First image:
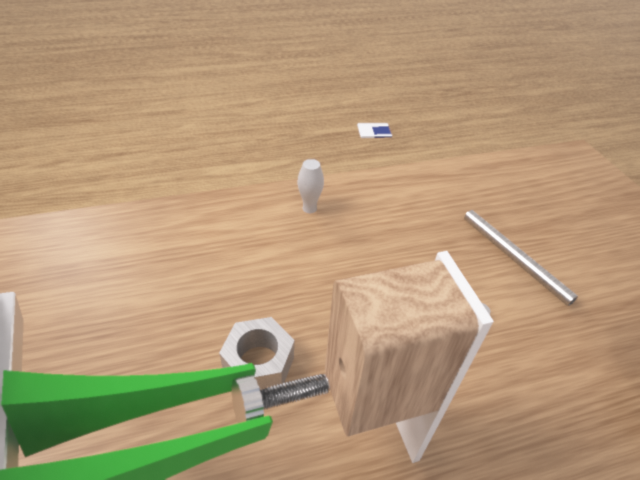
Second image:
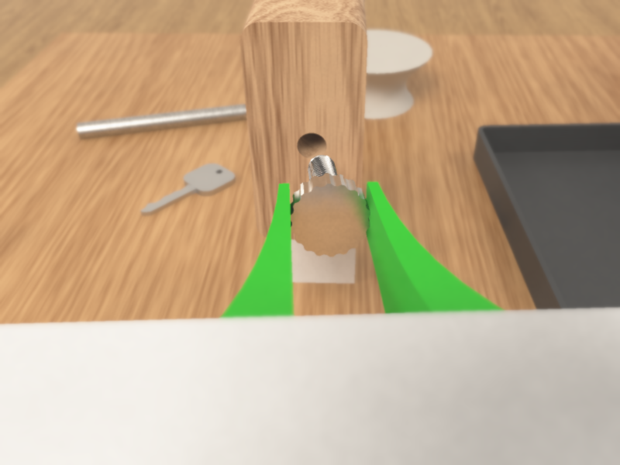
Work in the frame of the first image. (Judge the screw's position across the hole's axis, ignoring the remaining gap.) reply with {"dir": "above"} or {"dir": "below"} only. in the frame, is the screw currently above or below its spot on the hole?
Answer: {"dir": "below"}
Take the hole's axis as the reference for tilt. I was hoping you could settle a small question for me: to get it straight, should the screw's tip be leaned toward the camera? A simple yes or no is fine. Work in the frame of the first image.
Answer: Yes
